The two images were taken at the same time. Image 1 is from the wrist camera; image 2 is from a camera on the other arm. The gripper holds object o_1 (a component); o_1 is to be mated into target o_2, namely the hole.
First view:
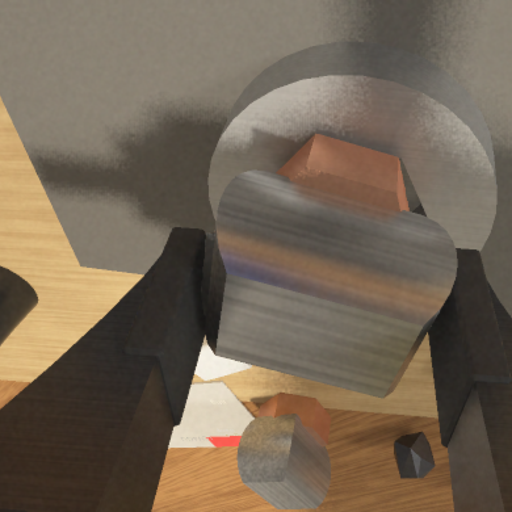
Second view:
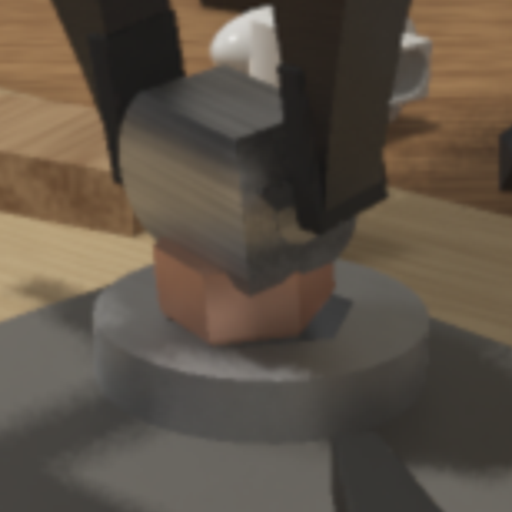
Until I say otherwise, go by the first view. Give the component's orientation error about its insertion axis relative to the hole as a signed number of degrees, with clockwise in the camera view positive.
10°
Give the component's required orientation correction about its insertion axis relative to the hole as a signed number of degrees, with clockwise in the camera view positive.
-10°
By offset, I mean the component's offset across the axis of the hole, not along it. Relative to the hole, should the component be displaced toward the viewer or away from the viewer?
Away from the viewer
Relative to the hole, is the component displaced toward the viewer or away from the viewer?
Toward the viewer
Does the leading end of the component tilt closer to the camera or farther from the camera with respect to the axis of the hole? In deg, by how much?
farther, 8°
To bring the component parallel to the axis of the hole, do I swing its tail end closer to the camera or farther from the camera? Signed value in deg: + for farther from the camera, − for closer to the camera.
8
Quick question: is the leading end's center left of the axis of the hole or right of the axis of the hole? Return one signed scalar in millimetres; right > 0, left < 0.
-2.0
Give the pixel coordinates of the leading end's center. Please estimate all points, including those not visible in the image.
(339, 204)
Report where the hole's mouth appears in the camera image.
(347, 215)
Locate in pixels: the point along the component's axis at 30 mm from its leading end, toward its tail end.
(317, 314)
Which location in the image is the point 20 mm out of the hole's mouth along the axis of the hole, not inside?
(335, 292)
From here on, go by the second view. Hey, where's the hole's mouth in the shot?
(260, 309)
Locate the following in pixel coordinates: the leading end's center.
(248, 304)
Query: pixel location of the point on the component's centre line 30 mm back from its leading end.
(232, 133)
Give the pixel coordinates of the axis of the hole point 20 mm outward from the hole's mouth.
(263, 194)
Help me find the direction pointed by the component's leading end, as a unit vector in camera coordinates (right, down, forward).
[0.10, 0.88, 0.46]
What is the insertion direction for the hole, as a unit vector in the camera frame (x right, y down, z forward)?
[0.00, 0.93, 0.37]
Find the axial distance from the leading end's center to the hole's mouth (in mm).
2.8 mm
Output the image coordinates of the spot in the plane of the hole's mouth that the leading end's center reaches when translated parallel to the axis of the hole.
(247, 320)
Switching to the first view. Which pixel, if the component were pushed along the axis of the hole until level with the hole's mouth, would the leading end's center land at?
(340, 194)
